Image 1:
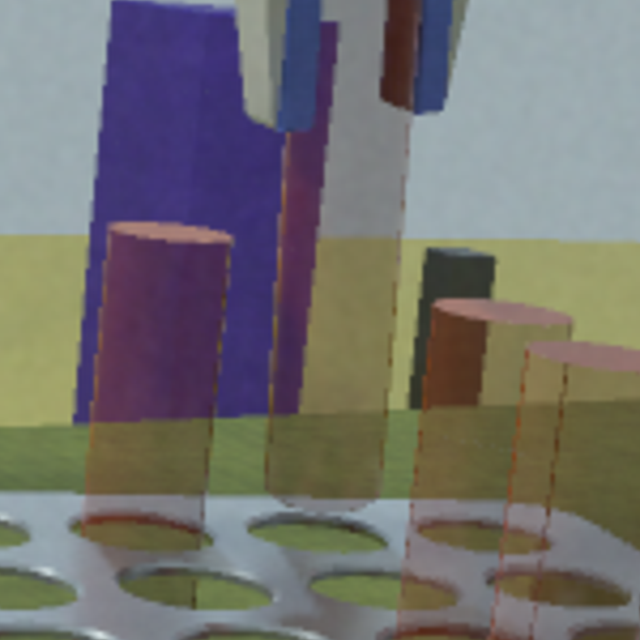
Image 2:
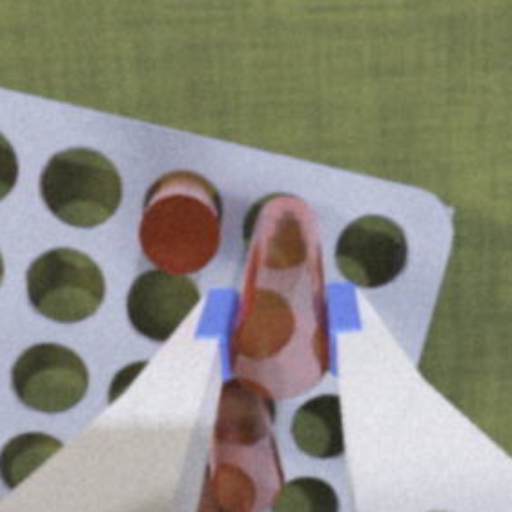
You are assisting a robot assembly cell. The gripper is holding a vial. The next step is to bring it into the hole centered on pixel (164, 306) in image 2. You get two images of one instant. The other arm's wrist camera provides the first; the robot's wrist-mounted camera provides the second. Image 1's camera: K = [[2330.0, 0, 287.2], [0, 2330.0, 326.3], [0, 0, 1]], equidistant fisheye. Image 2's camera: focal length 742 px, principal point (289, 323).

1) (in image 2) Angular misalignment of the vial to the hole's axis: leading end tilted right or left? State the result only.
Right
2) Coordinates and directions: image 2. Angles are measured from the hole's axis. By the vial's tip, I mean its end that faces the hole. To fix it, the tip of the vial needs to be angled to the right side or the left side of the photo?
It needs to be angled to the left side.
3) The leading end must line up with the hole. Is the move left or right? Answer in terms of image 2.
Left
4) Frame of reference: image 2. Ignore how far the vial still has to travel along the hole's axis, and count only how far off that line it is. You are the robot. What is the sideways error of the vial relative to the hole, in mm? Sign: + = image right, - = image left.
+37 mm
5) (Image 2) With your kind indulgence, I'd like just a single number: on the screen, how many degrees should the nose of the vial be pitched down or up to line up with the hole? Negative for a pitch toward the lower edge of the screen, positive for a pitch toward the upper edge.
-7.9°
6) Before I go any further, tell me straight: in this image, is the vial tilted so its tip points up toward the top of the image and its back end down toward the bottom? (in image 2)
Yes
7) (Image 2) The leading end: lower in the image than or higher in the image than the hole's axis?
Higher
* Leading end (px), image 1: (322, 491)
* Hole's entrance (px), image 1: (196, 585)
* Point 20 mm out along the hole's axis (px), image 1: (210, 452)
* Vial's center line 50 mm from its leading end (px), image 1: (343, 196)
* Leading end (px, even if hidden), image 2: (287, 227)
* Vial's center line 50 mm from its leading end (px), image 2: (283, 287)
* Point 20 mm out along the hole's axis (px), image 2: (161, 324)
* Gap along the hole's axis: 6 mm
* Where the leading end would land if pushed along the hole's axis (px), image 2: (285, 225)
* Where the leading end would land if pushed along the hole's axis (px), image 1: (318, 528)
